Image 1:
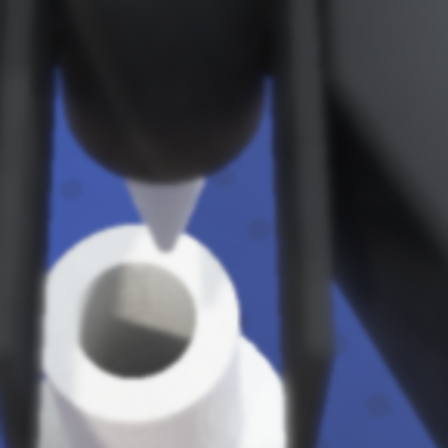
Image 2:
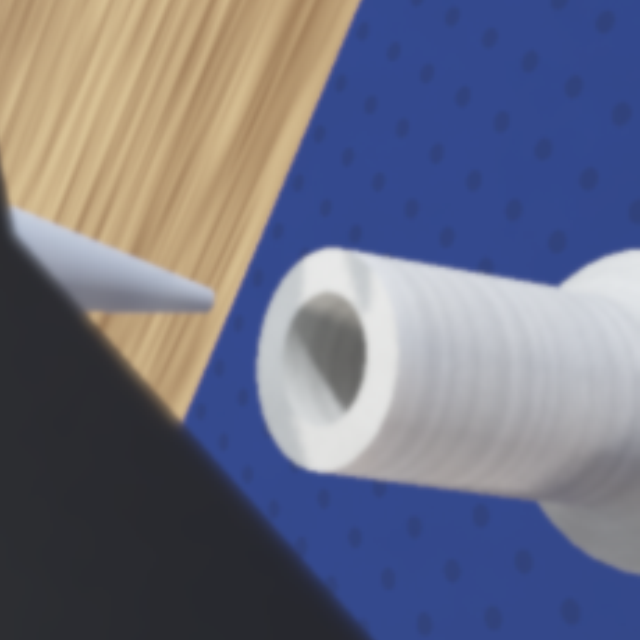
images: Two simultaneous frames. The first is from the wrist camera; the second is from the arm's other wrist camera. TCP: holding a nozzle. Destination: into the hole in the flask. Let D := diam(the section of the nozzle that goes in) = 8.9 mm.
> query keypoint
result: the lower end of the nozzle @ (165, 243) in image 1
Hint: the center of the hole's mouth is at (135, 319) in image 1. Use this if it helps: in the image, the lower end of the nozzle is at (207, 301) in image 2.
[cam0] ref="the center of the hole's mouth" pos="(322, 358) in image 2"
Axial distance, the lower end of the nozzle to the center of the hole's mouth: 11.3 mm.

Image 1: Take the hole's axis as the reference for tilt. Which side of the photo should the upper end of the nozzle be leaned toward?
The left.
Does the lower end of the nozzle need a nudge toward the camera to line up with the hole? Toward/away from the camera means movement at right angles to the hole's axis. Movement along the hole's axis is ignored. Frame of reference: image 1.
yes
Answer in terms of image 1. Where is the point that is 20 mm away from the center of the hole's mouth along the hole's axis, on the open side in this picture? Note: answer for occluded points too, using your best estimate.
(114, 209)
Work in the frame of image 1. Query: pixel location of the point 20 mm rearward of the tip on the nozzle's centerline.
(164, 112)
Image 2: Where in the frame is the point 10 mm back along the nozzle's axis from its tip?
(84, 275)
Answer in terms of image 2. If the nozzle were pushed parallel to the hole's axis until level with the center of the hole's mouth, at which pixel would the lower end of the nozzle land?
(343, 323)
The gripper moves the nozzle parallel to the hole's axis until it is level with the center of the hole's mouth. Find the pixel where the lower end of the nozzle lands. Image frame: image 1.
(174, 303)
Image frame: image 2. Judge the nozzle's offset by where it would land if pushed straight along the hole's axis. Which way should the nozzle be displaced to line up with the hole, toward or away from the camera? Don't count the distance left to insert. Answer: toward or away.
away
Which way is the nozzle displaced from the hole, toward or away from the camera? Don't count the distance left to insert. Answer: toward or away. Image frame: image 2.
toward
